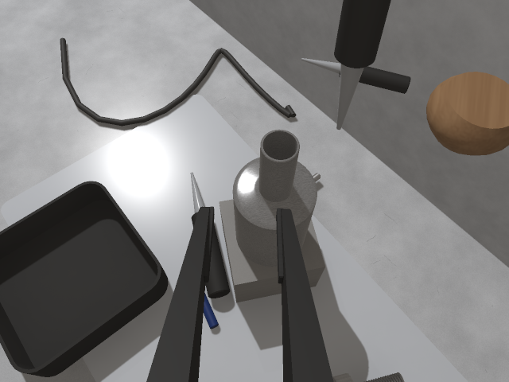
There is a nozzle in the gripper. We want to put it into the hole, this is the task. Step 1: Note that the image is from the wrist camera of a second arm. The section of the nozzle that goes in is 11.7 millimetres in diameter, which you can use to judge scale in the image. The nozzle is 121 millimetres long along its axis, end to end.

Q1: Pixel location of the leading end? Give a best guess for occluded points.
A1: (338,128)
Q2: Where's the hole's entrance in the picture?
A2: (280,145)
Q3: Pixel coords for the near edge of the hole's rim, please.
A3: (276,159)
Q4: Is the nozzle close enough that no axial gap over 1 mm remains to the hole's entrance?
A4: Yes
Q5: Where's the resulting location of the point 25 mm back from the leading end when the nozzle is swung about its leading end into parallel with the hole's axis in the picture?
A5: (347,98)
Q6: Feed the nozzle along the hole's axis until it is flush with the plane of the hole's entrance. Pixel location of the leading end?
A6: (338,128)
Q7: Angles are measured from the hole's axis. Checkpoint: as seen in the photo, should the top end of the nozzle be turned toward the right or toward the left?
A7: right
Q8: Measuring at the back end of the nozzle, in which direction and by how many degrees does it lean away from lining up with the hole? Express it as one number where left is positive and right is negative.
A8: +3°
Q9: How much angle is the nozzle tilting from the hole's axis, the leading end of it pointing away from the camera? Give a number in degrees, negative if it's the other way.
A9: -9
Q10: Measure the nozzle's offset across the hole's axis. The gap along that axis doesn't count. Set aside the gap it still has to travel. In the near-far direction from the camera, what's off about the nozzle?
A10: It's too far from the camera.
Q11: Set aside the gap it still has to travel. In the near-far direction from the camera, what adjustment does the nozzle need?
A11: Move it nearer the camera.
